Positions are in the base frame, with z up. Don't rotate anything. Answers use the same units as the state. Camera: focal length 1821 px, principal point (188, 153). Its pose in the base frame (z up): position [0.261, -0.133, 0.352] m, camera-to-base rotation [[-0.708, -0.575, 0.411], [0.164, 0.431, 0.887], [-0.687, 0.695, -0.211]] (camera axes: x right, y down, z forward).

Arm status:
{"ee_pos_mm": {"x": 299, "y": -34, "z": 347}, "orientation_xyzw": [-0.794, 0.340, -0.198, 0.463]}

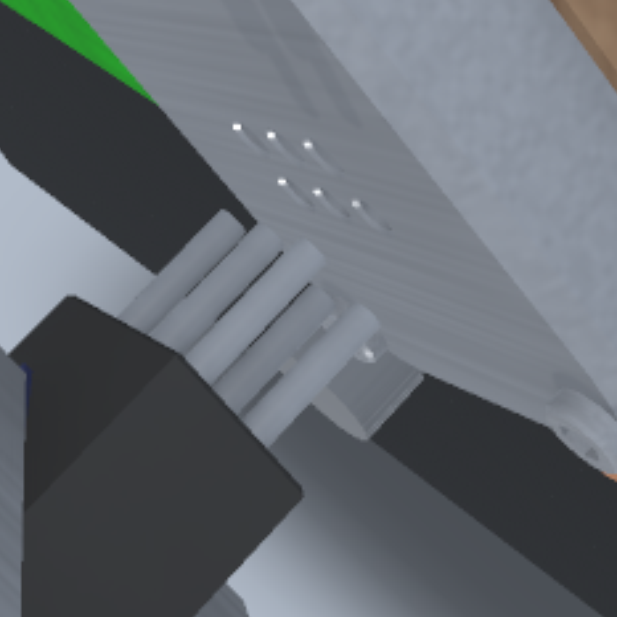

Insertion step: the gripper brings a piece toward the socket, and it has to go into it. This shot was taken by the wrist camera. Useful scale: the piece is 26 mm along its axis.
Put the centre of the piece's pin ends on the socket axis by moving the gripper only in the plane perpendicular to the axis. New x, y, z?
{"x": 306, "y": -26, "z": 347}
